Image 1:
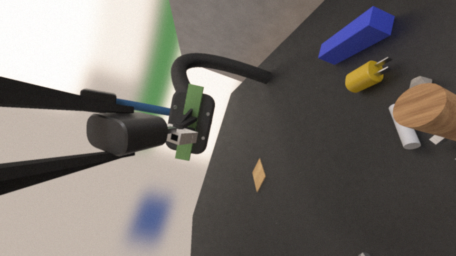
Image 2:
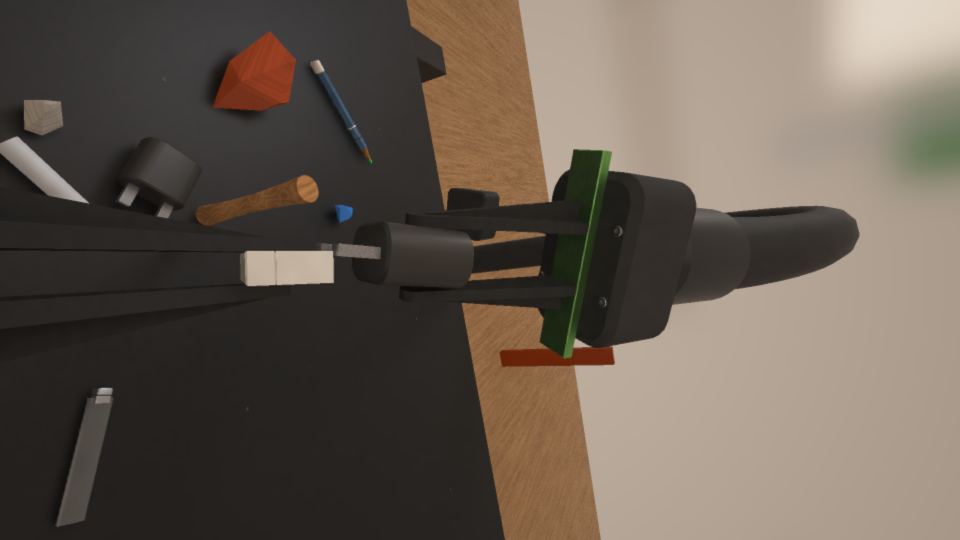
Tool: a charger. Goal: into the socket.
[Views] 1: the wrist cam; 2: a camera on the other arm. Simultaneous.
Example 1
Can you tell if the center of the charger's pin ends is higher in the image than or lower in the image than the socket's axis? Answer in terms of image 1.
higher

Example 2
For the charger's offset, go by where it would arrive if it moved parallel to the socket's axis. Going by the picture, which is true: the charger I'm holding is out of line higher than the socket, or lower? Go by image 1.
higher

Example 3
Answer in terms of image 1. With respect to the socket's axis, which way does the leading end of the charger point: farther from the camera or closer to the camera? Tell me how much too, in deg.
farther, 1°

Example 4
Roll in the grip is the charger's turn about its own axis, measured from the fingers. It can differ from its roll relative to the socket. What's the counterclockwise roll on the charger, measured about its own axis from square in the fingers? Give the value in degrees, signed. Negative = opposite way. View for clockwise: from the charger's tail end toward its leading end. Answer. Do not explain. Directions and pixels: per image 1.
-12

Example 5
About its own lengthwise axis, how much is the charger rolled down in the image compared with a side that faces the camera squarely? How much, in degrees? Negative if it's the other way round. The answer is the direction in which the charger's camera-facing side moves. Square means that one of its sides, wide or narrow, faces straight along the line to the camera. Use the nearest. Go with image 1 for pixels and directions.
17

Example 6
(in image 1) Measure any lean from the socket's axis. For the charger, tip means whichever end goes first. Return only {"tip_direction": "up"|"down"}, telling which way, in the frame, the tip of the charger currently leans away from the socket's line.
{"tip_direction": "up"}

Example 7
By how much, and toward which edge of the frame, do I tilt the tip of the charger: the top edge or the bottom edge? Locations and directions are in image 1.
5° toward the bottom edge
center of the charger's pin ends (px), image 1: [163, 126]
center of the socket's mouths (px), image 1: [164, 134]
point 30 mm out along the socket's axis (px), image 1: [133, 135]
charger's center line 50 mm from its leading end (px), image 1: [104, 134]
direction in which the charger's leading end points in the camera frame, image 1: [0.41, -0.10, 0.90]
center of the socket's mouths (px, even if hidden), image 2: [322, 266]
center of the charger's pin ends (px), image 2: [325, 248]
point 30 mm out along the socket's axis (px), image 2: [403, 265]
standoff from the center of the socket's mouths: 0.9 mm
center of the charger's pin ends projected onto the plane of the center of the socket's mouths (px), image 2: [322, 248]
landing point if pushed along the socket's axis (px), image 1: [164, 126]

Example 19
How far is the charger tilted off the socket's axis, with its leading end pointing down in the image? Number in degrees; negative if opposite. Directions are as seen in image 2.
-5

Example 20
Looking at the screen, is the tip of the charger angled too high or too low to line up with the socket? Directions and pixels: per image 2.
Too high
